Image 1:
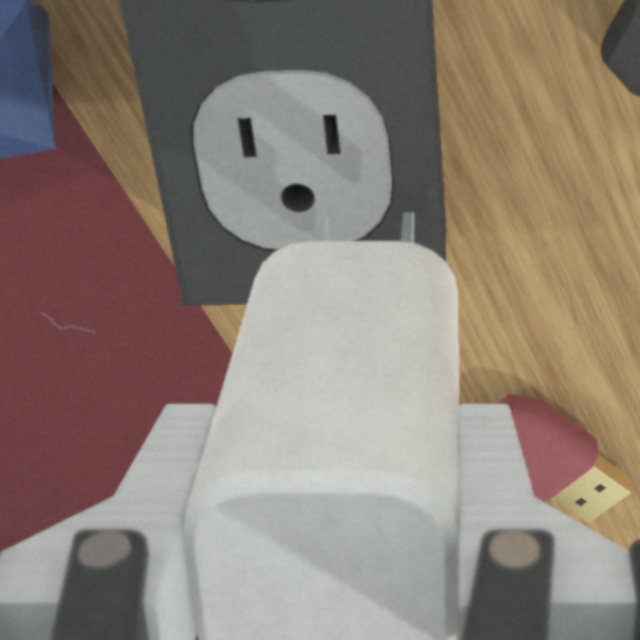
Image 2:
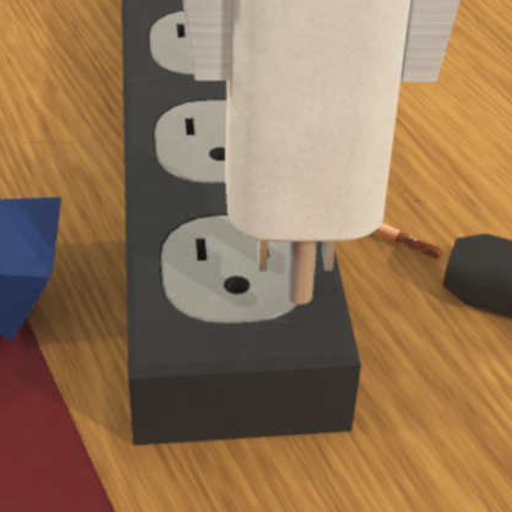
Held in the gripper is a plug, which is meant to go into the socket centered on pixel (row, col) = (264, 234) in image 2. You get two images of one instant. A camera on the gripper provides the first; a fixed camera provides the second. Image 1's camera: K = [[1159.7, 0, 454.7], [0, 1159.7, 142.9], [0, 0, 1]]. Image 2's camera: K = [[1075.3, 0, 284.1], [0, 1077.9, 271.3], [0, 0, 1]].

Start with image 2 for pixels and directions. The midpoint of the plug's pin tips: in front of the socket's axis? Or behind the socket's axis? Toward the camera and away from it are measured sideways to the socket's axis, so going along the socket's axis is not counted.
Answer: In front

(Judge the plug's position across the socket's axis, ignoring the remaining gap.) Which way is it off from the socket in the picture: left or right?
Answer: Right

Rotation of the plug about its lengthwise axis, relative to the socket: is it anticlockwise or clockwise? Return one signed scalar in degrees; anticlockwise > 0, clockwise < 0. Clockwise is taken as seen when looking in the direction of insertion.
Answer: -3

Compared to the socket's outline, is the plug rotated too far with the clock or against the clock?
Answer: with

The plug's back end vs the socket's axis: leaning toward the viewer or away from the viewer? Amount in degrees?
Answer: 6 degrees away

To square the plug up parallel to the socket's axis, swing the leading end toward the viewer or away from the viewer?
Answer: Away
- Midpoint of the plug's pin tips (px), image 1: [367, 259]
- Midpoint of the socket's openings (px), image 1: [293, 165]
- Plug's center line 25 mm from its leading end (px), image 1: [354, 356]
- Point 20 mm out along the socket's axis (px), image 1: [274, 241]
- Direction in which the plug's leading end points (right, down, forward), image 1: [0.00, -0.42, 0.91]
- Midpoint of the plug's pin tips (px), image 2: [296, 278]
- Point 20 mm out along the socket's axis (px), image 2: [236, 187]
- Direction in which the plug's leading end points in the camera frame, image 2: [-0.05, 0.79, 0.61]
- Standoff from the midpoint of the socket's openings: 7.4 mm
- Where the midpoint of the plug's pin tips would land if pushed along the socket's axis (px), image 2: [294, 306]
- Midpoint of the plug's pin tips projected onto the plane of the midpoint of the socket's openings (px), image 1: [370, 231]
